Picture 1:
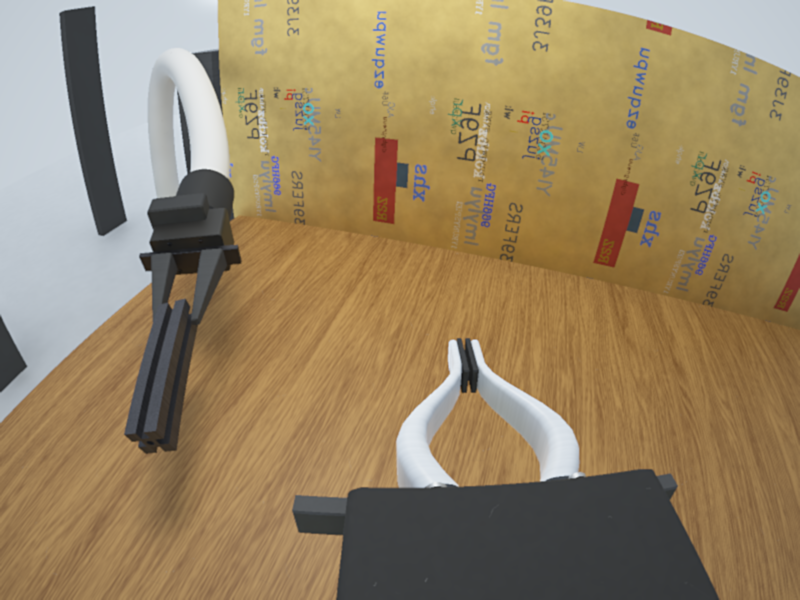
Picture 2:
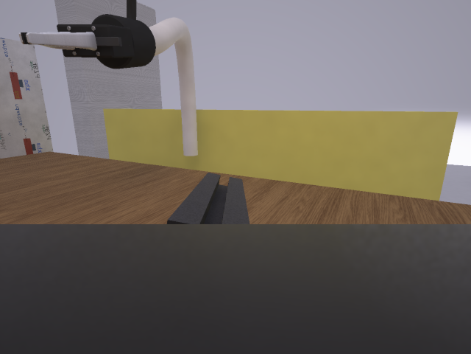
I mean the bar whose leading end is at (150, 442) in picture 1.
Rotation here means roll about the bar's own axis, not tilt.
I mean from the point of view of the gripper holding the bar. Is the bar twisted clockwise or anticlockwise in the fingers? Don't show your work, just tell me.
Clockwise
